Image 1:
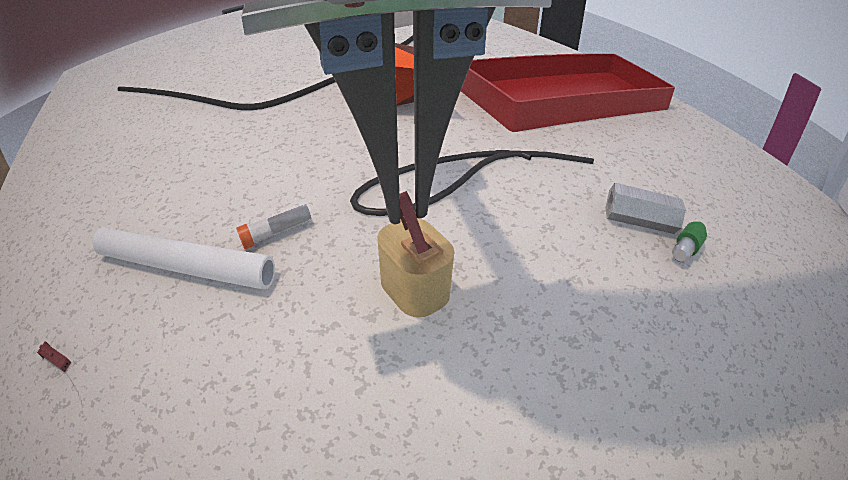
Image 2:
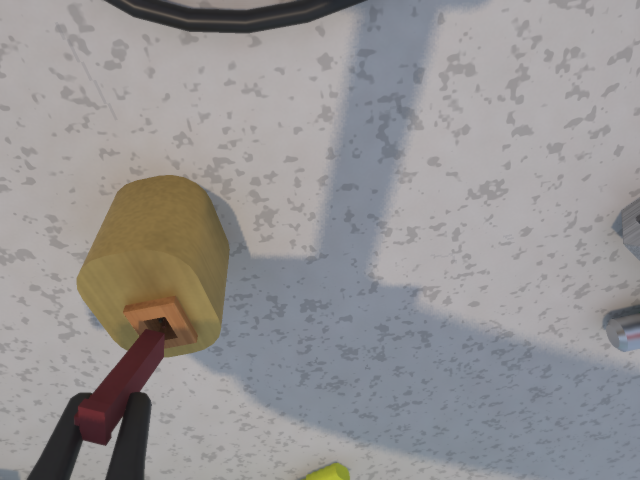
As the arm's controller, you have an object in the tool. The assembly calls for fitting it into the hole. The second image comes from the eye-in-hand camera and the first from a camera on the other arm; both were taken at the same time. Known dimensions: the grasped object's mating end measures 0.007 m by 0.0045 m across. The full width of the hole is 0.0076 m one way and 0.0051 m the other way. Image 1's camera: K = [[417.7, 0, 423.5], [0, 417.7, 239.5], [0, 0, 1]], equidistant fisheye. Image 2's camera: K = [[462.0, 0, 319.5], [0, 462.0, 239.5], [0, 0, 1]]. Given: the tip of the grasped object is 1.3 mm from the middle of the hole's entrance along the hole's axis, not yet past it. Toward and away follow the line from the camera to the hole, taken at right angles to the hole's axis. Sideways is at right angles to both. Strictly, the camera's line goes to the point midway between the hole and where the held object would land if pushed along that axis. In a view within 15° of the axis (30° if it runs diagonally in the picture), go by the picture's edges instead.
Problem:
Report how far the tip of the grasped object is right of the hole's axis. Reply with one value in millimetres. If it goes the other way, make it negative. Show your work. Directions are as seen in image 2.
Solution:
Tip at (155, 342), hole at (160, 329)
Gap along the axis ≈ 1.3 mm
Pushed straight in, it lands at (156, 338)
Its miss has a component of 2.2 px left
Scale that way ≈ 4.5 px/mm
Offset = 2.2 / 4.5 = 0.5 mm
So: -0.5

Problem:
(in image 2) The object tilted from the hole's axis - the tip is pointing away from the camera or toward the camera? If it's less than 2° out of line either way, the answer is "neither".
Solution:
Away

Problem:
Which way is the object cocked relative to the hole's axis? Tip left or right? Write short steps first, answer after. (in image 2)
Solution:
Tip at (155, 342)
20 mm back along its center line: (107, 405)
If it were straight, that would be at (135, 423)
The difference has a component of 31.3 px left
At about 5.42 px/mm, that's 31.3 / 5.42 = 5.8 mm
Its back end leans asin(5.8 / 20) = 17° that way, so its tip points right
So: Right

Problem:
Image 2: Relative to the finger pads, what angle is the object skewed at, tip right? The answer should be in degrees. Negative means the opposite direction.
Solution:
13

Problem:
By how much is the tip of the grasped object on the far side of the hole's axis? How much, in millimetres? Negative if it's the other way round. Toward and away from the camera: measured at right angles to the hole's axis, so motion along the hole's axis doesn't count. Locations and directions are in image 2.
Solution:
3.3

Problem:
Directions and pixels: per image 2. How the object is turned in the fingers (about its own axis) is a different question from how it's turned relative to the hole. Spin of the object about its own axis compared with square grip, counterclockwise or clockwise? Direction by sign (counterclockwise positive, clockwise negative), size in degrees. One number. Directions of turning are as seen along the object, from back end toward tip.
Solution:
-6

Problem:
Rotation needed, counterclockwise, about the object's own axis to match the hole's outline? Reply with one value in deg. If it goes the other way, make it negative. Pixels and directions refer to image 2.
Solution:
20

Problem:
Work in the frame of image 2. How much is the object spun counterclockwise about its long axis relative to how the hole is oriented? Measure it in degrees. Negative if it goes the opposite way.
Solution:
-20
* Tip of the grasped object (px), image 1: (421, 248)
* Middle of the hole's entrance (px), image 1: (422, 244)
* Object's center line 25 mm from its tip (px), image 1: (402, 198)
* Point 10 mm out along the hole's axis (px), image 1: (422, 227)
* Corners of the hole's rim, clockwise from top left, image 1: (411, 242), (421, 237), (432, 247), (422, 252)
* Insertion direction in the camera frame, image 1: [-0.02, 0.73, 0.69]
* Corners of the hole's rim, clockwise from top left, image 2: (143, 320), (165, 316), (177, 337), (156, 341)
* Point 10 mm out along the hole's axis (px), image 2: (152, 366)
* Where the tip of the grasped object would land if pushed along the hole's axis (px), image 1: (421, 250)

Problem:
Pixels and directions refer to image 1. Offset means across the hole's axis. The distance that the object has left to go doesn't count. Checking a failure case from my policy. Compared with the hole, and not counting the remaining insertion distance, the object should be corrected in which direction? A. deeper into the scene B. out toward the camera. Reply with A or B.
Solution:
A

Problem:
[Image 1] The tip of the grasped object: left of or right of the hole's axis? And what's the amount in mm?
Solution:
Left, 0.2 mm
